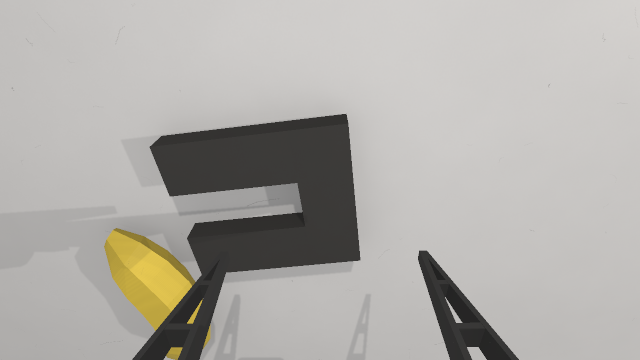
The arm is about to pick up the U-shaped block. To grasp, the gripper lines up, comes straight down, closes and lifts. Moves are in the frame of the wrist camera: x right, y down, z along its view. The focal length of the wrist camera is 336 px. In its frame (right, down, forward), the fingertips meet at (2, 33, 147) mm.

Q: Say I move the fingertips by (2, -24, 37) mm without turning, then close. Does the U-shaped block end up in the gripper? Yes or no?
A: Yes
